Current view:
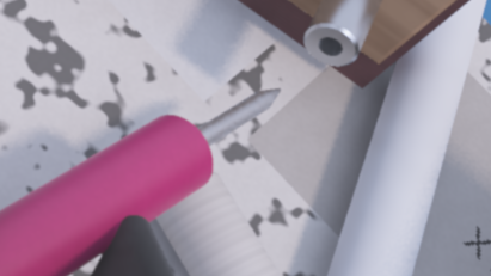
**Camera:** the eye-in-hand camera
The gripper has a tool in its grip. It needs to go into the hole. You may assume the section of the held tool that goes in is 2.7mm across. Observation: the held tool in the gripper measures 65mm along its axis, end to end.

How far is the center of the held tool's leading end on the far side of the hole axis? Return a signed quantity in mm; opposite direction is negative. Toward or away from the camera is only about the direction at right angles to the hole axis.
4.0
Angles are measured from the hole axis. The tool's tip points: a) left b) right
b
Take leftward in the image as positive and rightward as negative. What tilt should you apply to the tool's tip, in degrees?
20°
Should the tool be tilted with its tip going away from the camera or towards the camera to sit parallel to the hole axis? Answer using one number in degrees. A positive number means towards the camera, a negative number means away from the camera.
10
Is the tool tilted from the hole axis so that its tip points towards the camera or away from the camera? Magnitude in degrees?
away, 10°
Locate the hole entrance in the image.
(330, 46)
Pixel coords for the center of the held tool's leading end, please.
(279, 89)
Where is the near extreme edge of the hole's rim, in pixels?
(334, 38)
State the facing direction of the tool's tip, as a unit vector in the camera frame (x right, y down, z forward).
[0.73, -0.34, 0.60]
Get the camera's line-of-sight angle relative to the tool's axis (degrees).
40°
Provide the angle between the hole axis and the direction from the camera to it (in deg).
43°
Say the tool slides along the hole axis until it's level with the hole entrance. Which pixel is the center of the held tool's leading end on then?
(296, 55)
